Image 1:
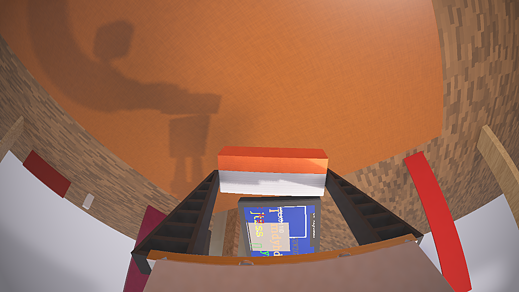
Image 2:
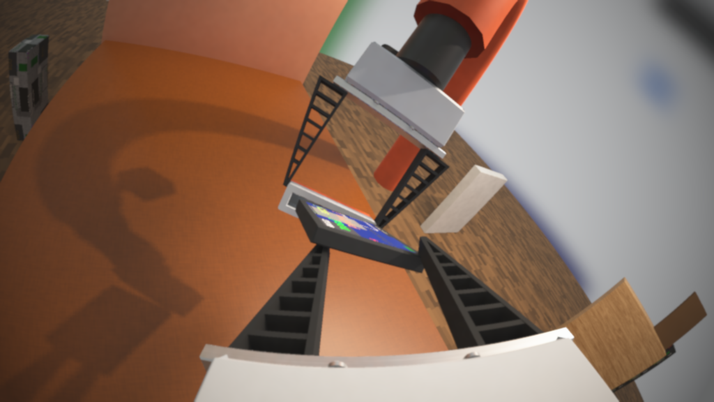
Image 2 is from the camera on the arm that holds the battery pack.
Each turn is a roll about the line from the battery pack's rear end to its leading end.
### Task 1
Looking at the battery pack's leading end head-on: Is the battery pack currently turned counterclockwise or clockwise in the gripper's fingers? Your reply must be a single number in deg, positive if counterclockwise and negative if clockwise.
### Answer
20.7
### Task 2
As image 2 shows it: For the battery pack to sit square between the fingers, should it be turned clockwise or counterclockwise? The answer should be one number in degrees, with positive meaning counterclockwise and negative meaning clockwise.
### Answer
20.7
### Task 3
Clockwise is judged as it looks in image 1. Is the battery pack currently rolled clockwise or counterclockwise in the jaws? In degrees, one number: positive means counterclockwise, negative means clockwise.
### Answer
20.7
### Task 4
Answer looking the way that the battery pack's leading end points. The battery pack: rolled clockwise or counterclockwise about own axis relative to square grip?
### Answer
clockwise
